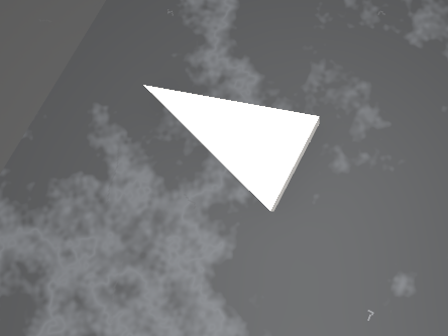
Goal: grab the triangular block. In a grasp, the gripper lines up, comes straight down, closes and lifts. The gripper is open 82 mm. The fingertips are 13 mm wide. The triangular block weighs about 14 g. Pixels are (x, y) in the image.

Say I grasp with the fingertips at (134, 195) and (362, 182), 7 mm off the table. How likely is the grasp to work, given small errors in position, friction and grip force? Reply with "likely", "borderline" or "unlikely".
borderline
